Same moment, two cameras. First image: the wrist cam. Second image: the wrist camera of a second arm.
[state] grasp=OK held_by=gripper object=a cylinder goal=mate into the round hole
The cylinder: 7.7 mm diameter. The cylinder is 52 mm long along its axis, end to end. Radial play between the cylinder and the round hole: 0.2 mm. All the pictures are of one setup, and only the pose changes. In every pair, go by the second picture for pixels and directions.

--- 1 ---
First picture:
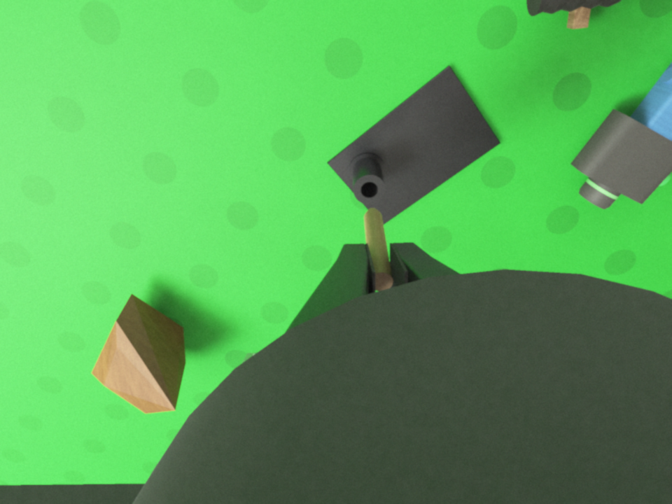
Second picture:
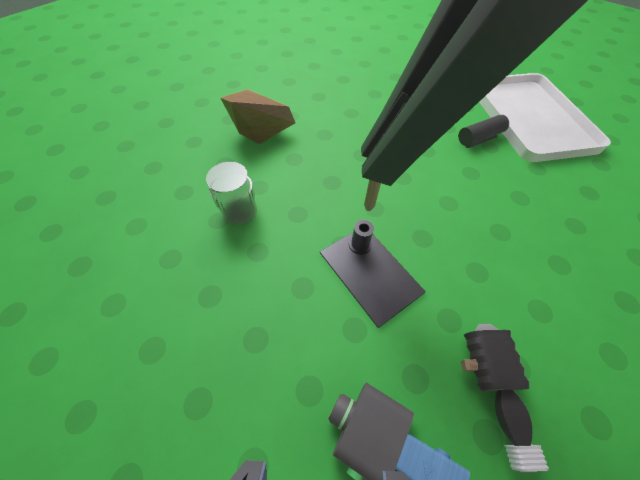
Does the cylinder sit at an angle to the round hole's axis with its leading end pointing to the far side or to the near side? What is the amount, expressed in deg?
0 deg
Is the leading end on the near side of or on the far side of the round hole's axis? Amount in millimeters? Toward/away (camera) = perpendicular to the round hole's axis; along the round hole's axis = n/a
0.0 mm
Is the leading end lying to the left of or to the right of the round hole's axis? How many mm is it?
0.0 mm
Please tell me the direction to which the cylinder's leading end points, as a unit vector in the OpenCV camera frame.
[-0.01, 0.54, 0.84]

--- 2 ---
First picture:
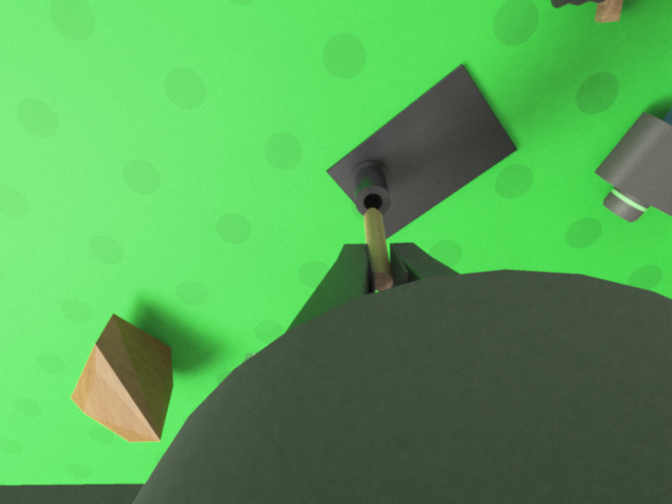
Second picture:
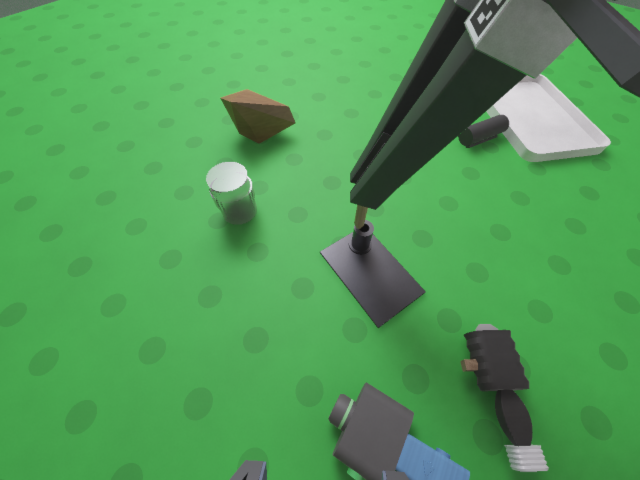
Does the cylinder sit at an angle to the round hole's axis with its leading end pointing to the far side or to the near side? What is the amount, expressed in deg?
0 deg
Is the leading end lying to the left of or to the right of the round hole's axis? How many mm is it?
Left, 4.3 mm
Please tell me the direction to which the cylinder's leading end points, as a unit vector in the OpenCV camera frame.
[-0.01, 0.54, 0.84]
